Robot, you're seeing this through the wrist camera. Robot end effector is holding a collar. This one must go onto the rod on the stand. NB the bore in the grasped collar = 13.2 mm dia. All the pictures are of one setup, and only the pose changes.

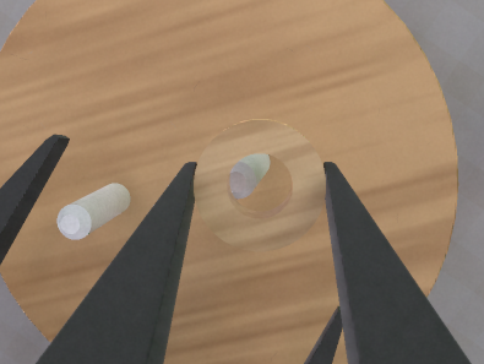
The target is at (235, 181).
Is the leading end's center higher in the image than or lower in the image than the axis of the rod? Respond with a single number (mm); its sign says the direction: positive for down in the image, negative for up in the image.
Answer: -1

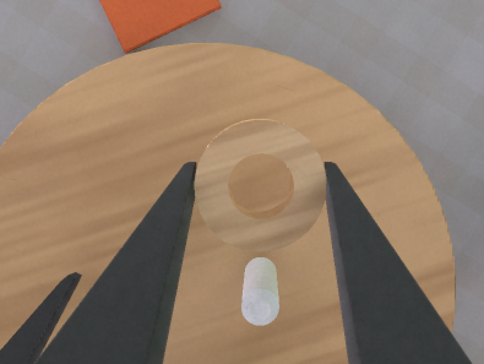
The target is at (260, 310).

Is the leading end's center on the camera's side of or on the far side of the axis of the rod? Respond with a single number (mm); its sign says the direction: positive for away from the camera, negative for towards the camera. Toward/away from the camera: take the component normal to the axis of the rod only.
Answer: -29

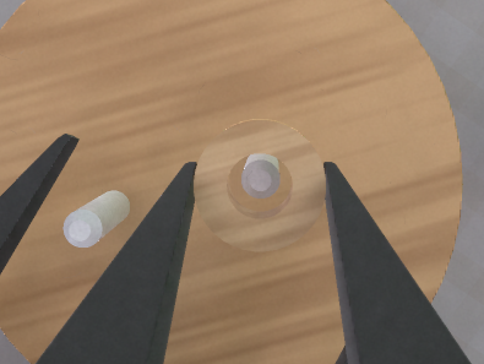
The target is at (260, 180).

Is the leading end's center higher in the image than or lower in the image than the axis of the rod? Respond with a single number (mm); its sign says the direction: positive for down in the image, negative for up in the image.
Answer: 0

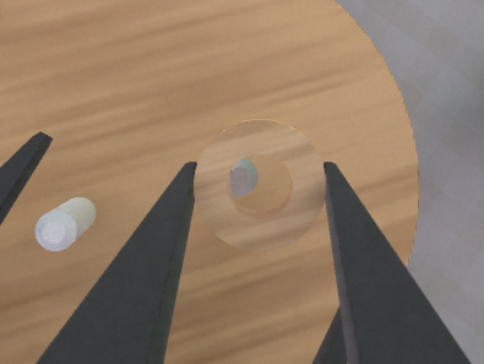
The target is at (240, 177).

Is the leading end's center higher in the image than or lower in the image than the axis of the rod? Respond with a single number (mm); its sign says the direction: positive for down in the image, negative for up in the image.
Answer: 0

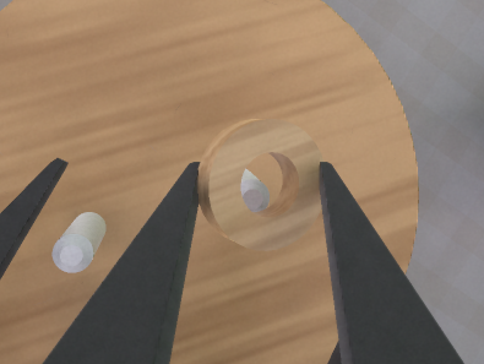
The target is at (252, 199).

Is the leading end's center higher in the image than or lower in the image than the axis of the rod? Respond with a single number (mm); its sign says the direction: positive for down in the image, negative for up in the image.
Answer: -5

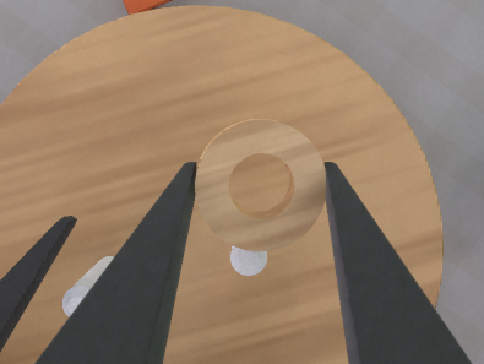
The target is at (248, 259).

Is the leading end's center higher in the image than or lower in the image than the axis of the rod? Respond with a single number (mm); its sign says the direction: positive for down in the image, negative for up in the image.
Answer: -19

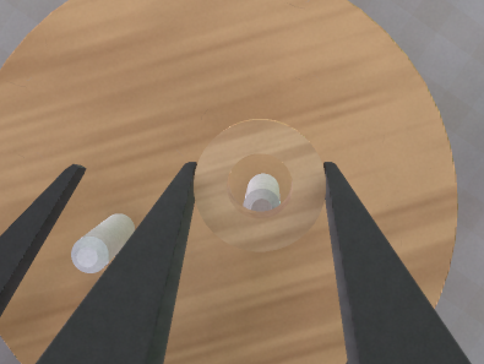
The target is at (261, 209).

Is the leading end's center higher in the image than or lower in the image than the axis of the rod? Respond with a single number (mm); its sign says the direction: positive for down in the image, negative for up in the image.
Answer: -7

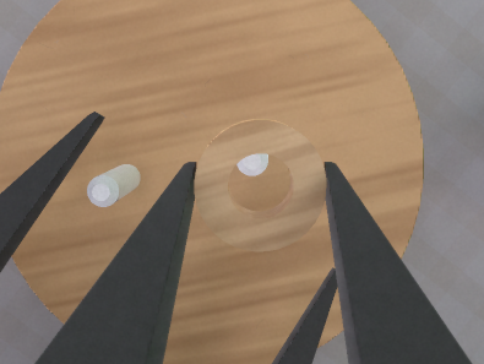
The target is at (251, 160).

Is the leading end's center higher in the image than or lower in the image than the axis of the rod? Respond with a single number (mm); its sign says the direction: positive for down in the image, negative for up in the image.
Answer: 1
